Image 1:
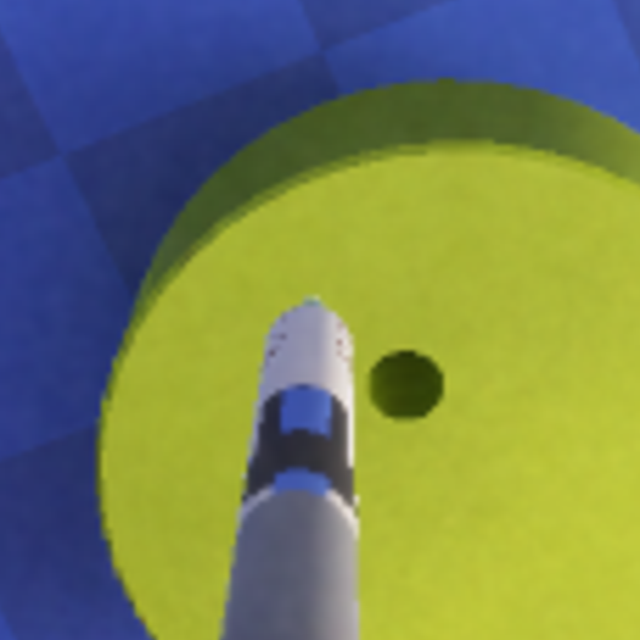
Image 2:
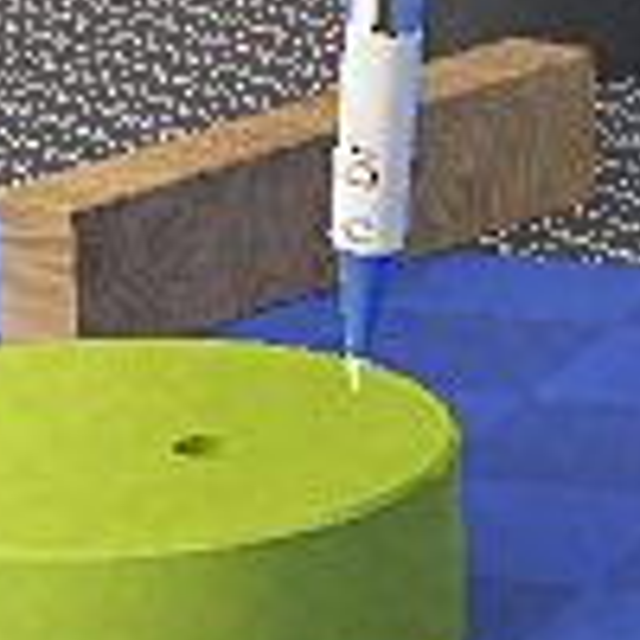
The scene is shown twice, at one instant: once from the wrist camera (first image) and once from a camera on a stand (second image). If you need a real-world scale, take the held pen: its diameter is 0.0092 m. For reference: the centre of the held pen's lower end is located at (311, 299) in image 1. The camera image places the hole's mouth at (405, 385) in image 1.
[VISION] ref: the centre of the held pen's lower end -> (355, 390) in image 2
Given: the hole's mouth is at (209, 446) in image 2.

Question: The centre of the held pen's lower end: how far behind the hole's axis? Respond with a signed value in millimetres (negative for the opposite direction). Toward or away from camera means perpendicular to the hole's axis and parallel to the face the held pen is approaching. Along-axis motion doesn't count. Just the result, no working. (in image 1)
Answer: -14.8

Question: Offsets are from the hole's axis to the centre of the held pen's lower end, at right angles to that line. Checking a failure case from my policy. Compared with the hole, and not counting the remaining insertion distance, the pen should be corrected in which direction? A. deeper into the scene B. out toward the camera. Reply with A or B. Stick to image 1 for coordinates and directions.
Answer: A

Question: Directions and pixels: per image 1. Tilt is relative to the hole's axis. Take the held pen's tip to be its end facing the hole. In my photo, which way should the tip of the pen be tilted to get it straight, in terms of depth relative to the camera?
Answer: Toward the camera

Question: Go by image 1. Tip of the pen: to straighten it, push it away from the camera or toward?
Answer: Toward
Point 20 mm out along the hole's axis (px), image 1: (405, 467)
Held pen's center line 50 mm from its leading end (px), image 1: (302, 433)
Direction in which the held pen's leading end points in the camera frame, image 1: [-0.04, -0.05, 1.00]
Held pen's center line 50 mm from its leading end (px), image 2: (384, 23)
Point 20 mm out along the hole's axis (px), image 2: (203, 295)
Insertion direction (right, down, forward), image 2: [0.02, 0.94, 0.35]
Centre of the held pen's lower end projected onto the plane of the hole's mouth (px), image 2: (357, 449)
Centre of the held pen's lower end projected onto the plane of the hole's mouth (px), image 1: (315, 272)
